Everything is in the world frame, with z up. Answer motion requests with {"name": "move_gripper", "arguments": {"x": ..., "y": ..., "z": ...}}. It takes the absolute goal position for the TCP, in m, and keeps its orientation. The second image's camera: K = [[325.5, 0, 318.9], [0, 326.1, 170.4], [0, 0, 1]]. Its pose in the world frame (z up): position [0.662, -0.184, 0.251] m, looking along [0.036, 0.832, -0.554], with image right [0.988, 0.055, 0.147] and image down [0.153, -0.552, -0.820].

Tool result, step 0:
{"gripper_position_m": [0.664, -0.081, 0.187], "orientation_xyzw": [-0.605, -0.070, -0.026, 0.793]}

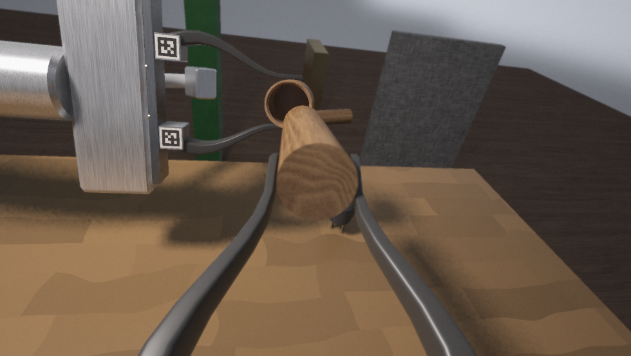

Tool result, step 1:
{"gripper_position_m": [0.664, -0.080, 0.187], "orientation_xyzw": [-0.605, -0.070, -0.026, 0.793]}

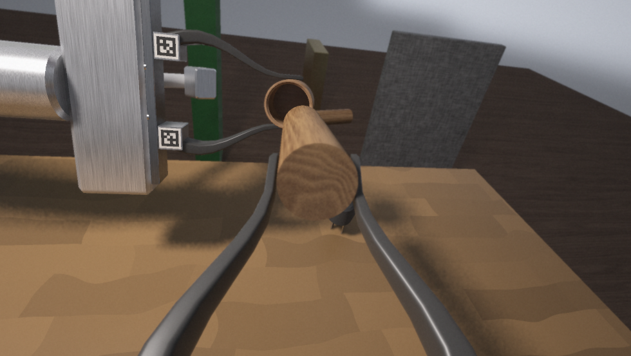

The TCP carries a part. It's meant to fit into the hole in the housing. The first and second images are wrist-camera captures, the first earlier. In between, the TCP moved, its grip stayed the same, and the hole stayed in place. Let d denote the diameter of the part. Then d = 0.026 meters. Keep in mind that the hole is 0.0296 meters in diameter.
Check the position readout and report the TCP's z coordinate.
0.187

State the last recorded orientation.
[-0.605, -0.070, -0.026, 0.793]

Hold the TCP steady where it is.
{"name": "move_gripper", "arguments": {"x": 0.664, "y": -0.080, "z": 0.187}}

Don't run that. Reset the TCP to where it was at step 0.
{"name": "move_gripper", "arguments": {"x": 0.664, "y": -0.081, "z": 0.187}}
